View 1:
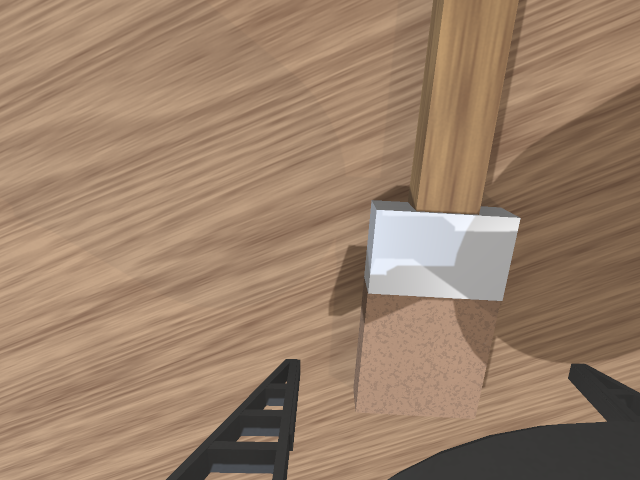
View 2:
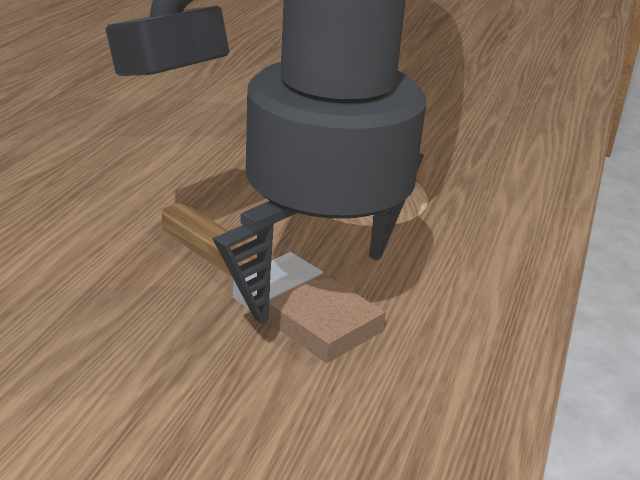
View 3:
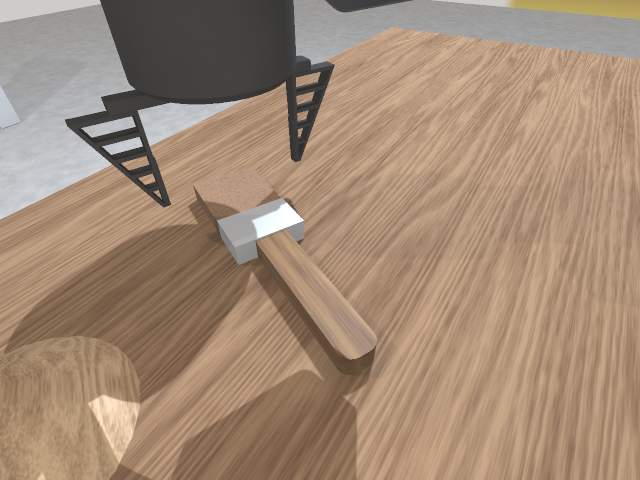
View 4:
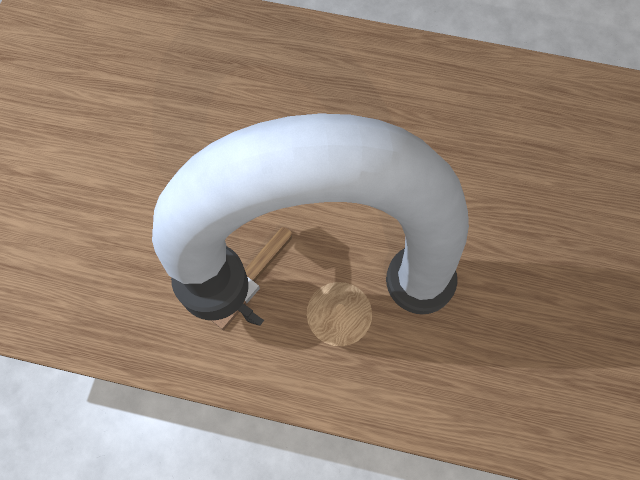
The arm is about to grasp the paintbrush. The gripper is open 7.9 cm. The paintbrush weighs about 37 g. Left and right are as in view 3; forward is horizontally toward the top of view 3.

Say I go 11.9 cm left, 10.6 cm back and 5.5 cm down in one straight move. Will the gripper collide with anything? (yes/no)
yes
